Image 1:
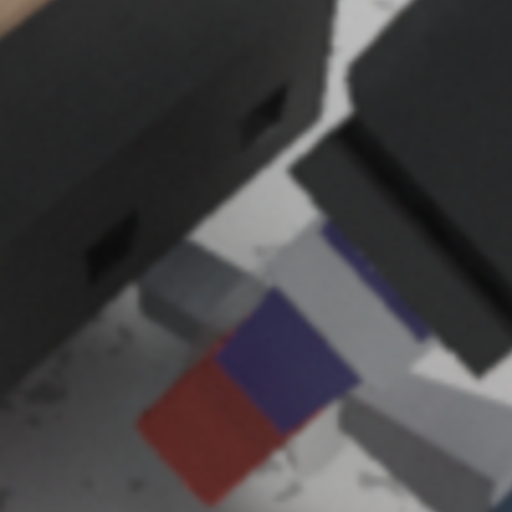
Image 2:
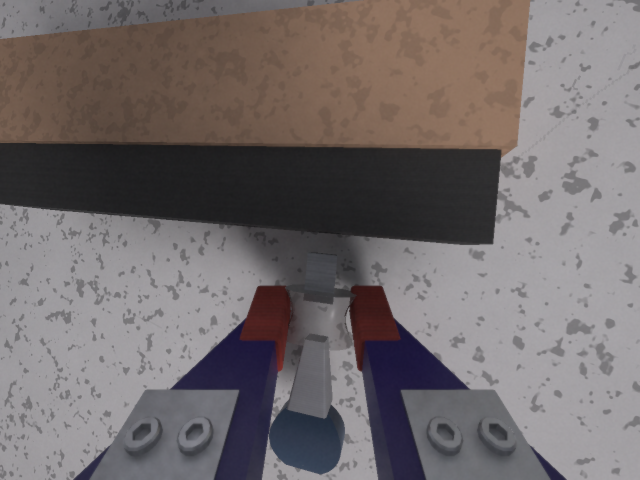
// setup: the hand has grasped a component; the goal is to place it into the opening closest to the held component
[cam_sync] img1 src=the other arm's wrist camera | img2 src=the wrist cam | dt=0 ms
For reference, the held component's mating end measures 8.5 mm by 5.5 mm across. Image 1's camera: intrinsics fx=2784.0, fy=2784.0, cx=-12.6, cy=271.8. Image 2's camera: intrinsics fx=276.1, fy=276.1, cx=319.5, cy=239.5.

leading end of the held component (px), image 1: x=159, y=277
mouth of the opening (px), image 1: x=112, y=248
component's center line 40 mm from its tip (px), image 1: x=491, y=472
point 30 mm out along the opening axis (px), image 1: x=352, y=391
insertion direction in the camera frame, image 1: [-0.76, -0.47, 0.45]
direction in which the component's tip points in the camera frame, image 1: [-0.76, -0.46, 0.45]
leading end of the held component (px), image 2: x=324, y=253
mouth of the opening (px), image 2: x=326, y=232
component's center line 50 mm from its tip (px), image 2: x=308, y=426
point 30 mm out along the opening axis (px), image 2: x=317, y=335
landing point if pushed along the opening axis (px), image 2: x=326, y=232
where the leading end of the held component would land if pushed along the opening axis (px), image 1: x=111, y=249

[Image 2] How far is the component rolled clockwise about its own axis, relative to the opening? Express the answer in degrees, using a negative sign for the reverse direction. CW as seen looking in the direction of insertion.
0
